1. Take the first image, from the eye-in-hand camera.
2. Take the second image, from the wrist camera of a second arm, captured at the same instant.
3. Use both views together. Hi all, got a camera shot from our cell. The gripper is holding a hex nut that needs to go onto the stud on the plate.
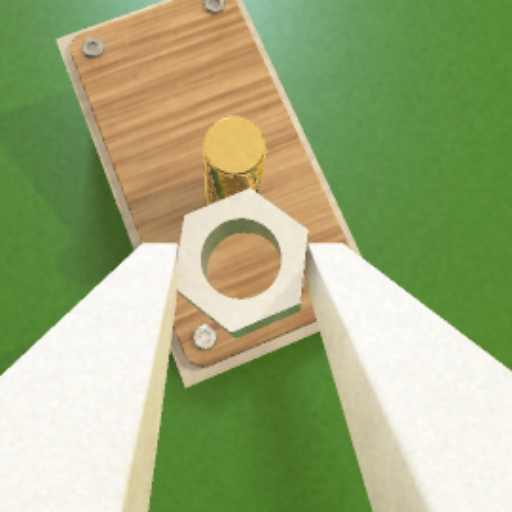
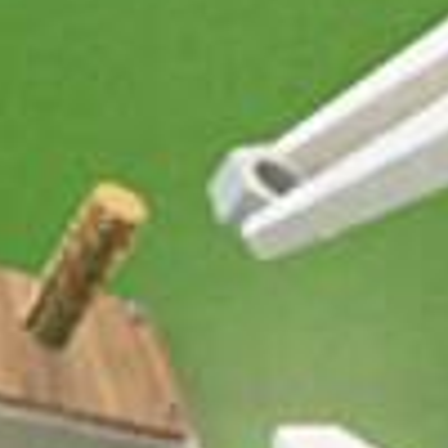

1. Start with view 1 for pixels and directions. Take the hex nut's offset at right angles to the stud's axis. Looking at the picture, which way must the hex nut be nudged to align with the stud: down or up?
Up
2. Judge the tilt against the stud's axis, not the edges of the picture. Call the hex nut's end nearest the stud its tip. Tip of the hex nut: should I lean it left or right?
Left.
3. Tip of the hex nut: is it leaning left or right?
Right.
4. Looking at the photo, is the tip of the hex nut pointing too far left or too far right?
It's pointing too far right.
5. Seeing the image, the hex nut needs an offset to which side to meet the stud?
The left
